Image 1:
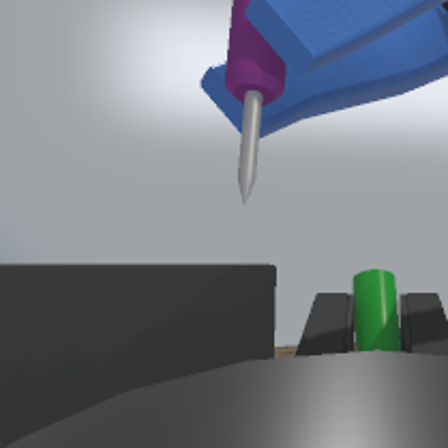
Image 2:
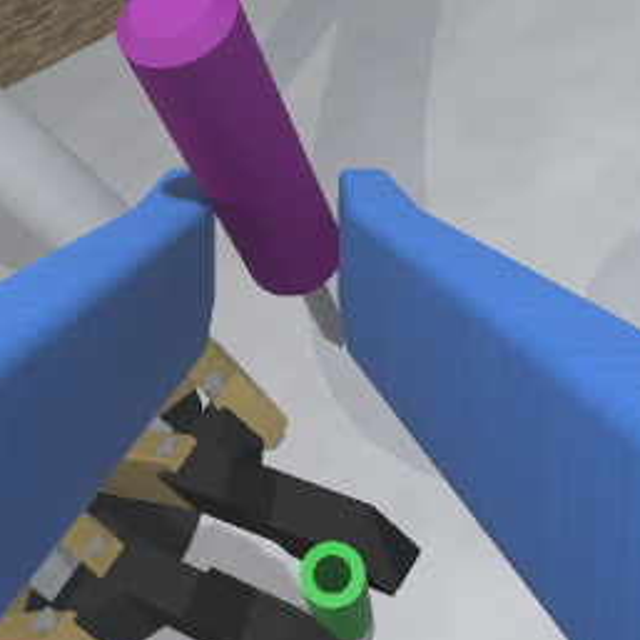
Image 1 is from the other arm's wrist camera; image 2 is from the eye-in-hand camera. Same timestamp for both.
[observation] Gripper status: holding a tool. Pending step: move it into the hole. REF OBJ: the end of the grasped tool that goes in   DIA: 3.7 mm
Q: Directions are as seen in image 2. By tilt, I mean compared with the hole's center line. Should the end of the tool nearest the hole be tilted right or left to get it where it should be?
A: left
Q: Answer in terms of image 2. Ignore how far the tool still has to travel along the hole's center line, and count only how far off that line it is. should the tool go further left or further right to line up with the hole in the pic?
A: further left
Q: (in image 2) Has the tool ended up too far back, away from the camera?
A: Yes
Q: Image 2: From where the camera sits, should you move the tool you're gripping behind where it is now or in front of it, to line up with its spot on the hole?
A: In front
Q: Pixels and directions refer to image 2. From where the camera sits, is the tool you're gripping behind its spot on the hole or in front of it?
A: Behind
